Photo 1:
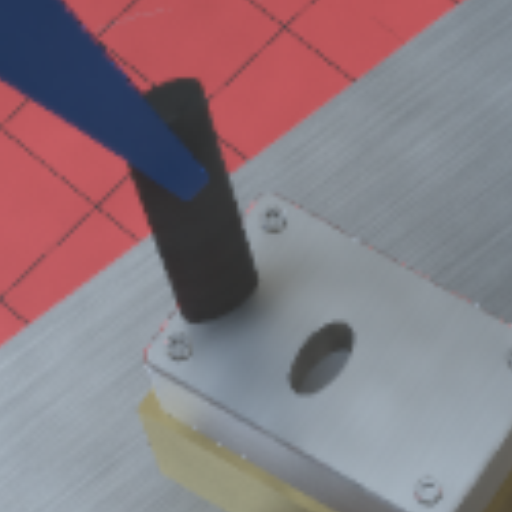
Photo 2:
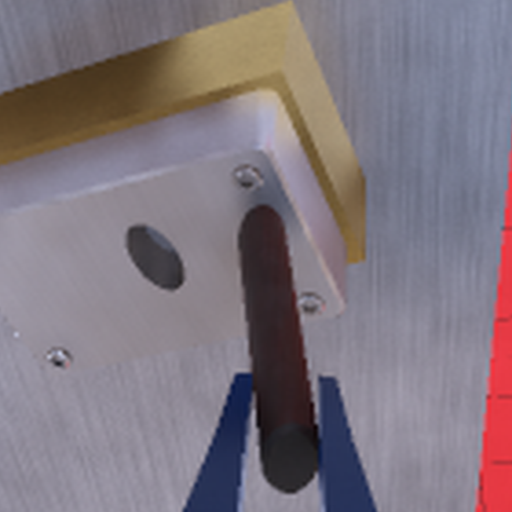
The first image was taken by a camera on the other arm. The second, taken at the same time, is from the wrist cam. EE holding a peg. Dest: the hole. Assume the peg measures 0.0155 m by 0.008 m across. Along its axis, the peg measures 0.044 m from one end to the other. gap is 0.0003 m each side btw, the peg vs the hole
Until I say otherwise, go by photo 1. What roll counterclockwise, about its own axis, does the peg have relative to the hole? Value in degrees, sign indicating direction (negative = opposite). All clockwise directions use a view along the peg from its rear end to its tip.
-22

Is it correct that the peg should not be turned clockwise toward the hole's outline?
Yes

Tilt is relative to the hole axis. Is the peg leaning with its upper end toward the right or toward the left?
Its upper end is leaning toward the left.

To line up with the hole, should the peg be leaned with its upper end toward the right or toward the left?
Its upper end should be leaned toward the right.

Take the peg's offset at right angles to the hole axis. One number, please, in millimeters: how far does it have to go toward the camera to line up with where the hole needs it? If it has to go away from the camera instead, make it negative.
+14 mm

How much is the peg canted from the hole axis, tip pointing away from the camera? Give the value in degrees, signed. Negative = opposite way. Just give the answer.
-10

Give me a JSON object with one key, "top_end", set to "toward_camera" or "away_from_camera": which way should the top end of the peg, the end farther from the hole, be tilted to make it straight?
{"top_end": "toward_camera"}

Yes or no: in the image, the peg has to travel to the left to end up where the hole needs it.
No
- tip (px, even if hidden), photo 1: (221, 299)
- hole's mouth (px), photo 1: (321, 358)
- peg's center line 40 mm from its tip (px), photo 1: (162, 120)
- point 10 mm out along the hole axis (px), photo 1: (316, 327)
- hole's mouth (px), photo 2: (155, 258)
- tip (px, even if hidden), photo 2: (261, 237)
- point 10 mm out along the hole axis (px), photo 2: (145, 299)
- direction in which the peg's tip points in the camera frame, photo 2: [-0.09, -0.64, 0.77]
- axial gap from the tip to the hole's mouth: 2 mm
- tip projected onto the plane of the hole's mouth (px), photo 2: (262, 228)
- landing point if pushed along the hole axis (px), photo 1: (223, 305)

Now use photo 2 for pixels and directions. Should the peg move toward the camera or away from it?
away

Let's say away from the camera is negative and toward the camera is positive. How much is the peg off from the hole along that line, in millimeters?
+11 mm
